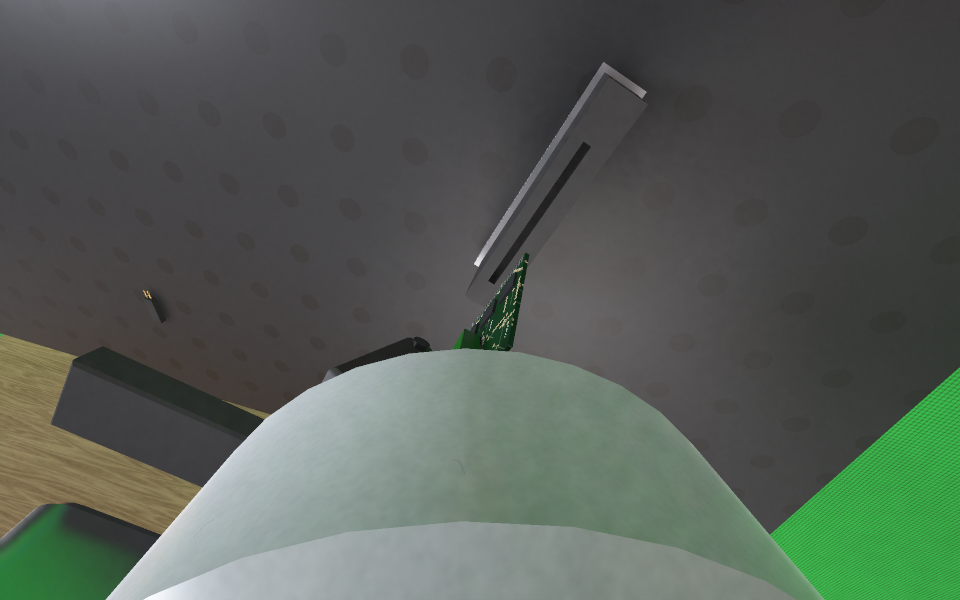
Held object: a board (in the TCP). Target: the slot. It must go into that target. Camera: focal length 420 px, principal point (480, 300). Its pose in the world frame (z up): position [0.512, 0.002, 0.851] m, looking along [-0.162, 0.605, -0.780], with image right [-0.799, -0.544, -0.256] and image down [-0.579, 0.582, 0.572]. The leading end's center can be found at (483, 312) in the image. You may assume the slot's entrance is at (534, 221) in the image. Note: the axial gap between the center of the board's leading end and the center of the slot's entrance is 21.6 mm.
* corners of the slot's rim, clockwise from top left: (583, 141), (591, 146), (494, 284), (488, 280)
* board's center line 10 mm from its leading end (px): (478, 328)
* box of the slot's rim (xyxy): [488, 141, 591, 284]
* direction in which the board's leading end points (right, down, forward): [0.18, -0.60, 0.78]
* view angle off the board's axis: 40 degrees
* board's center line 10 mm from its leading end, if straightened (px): (477, 326)
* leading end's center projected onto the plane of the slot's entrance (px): (492, 287)
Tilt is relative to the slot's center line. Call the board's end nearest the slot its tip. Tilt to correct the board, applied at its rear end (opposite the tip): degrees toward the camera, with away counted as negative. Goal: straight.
6°
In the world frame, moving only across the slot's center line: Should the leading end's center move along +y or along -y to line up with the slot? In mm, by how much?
-y, 35.6 mm
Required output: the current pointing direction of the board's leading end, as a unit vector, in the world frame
[0.07, 0.02, -1.00]
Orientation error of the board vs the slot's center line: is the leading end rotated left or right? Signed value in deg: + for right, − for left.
-3
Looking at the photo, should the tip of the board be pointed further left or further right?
It should be pointed further right.
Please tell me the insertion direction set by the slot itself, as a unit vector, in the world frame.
[-0.01, 0.10, -0.99]
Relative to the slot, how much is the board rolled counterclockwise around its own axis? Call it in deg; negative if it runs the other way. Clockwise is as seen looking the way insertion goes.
0
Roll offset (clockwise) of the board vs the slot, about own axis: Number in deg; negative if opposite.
0
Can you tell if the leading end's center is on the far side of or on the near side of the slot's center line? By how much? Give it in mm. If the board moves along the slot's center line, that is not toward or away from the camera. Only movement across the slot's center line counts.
far side, 35.4 mm
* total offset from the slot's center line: 36.2 mm
